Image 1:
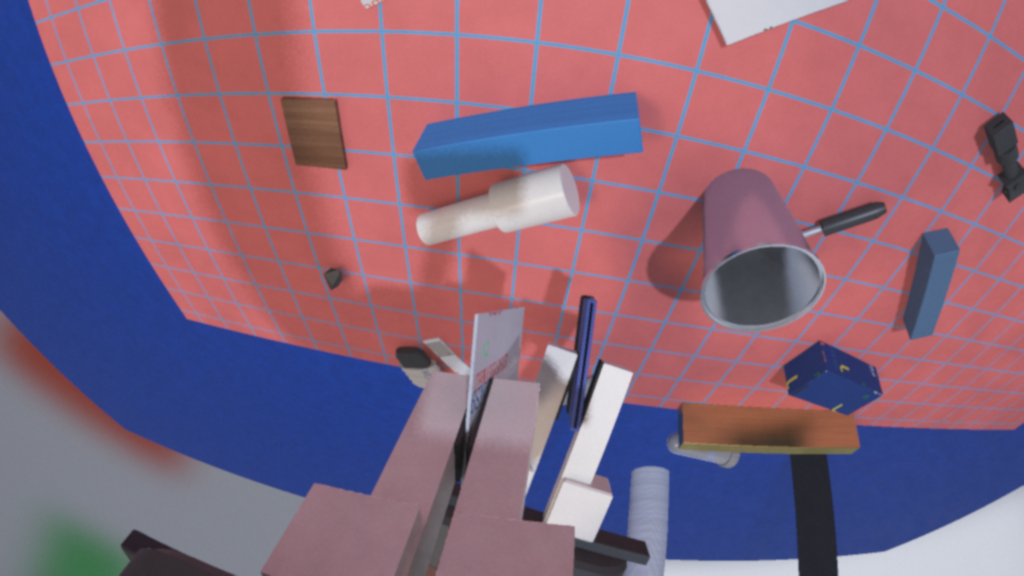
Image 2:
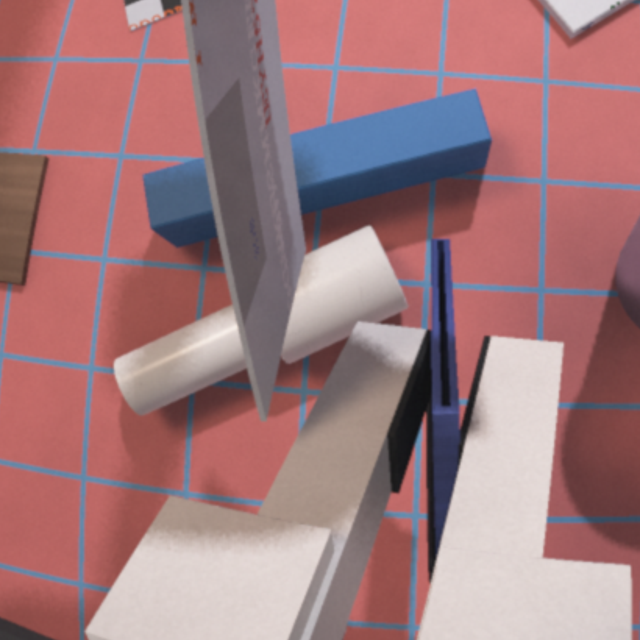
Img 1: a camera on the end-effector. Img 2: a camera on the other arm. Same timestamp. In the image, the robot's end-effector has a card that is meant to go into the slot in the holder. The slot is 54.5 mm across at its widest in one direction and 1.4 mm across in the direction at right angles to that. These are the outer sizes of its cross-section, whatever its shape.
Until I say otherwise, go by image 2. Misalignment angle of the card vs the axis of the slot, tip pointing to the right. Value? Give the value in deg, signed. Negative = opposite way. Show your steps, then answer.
Tip at [286, 322]
50 mm back along its center line: [243, 39]
If it were straight, that would be at [262, 38]
The difference has a component of 19.4 px to the left
At about 6.5 px/mm, that's 19.4 / 6.5 = 3.0 mm
Its rear end leans asin(3.0 / 50) = 3° that way, so its tip points to the right
Final answer: 3
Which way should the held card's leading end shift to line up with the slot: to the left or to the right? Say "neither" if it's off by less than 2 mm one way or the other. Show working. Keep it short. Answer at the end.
Tip at [286, 322], slot at [442, 309]
Gap along the axis ≈ 0.2 mm
Pushed straight in, it lands at [286, 323]
Its miss has a component of 157.2 px to the left
Scale that way ≈ 5.61 px/mm
Offset = 157.2 / 5.61 = 28.0 mm
Final answer: right
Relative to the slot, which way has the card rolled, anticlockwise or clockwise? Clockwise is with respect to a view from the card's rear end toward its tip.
anticlockwise
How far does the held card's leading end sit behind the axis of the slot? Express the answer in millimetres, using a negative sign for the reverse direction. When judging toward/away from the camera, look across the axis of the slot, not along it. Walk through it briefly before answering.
Tip at [286, 322], slot at [442, 309]
Gap along the axis ≈ 0.2 mm
Pushed straight in, it lands at [286, 323]
Its miss has a component of 6.0 px toward the viewer
Scale that way ≈ 3.05 px/mm
Offset = 6.0 / 3.05 = 2.0 mm
Final answer: -2.0
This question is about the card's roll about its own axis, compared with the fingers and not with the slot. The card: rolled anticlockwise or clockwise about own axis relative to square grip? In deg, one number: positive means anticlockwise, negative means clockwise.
0
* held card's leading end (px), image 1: [517, 369]
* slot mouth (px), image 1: [583, 366]
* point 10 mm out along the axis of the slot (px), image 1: [585, 370]
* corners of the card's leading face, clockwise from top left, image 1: [522, 309], [524, 310], [513, 427], [511, 427]
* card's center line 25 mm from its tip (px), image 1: [507, 379]
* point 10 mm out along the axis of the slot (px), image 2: [442, 261]
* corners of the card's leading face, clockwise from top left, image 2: [301, 254], [305, 253], [268, 416], [262, 416]
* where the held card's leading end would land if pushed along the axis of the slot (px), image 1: [517, 369]
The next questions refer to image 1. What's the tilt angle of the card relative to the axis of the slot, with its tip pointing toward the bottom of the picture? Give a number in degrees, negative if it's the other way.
0
